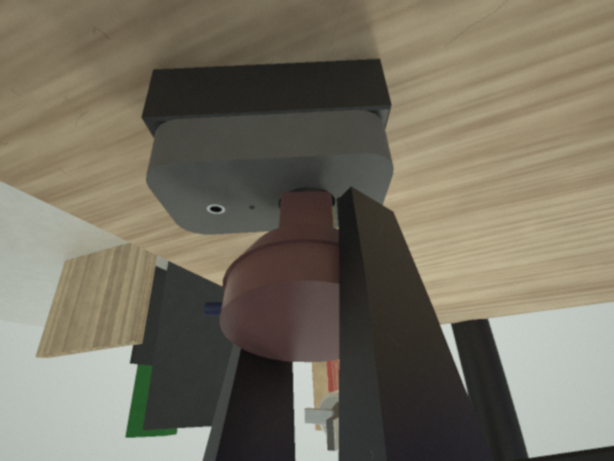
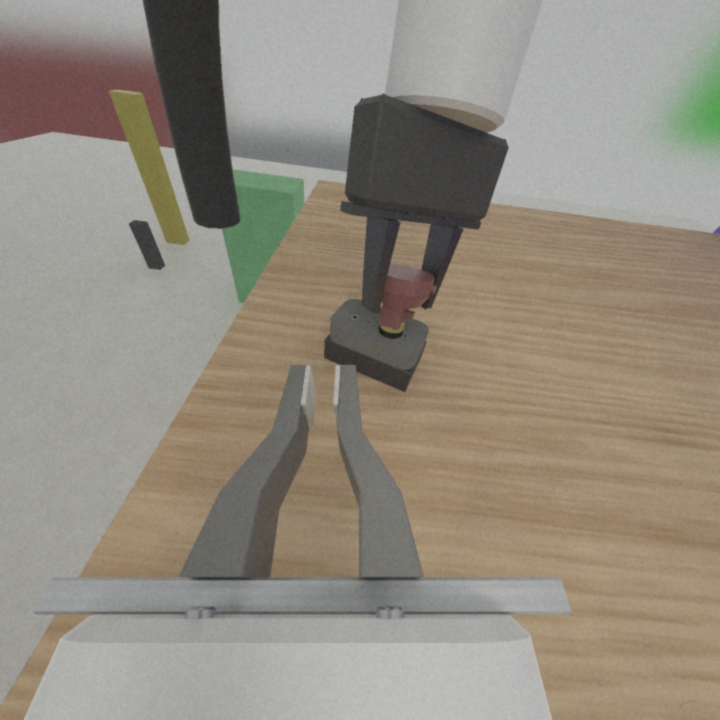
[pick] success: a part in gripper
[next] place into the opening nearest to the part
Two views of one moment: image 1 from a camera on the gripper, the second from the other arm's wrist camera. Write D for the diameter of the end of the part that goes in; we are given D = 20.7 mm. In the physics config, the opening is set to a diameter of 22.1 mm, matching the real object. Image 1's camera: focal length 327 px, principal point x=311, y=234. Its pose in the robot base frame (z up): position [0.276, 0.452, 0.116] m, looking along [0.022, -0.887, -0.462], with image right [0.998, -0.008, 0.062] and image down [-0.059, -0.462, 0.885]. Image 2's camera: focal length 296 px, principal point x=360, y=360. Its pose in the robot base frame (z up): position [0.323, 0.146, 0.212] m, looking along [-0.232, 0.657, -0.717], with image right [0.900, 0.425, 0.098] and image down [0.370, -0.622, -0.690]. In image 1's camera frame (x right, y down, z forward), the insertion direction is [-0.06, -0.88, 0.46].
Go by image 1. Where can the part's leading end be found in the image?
x=307, y=209

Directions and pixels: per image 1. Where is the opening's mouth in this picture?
x=307, y=204

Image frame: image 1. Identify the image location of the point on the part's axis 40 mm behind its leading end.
x=306, y=300

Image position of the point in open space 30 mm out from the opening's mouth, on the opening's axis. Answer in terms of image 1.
x=311, y=277

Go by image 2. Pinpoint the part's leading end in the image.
x=391, y=328

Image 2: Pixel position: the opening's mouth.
x=390, y=330

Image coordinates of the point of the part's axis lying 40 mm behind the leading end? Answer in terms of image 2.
x=401, y=283

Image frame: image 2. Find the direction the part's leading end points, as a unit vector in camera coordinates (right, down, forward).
[-0.15, 0.85, 0.51]

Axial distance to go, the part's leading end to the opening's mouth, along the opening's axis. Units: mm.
3 mm

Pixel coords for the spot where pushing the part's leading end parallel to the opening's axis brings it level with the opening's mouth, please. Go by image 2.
x=390, y=330

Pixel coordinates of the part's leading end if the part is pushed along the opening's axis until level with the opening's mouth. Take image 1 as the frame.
x=307, y=204

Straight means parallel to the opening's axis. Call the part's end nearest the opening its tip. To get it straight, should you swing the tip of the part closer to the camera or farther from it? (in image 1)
closer

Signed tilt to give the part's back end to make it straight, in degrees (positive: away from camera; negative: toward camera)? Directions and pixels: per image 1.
+15.1°

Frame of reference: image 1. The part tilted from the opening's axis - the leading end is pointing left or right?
Right

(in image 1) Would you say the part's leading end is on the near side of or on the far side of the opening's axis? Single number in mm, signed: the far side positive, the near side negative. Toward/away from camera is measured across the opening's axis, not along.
0
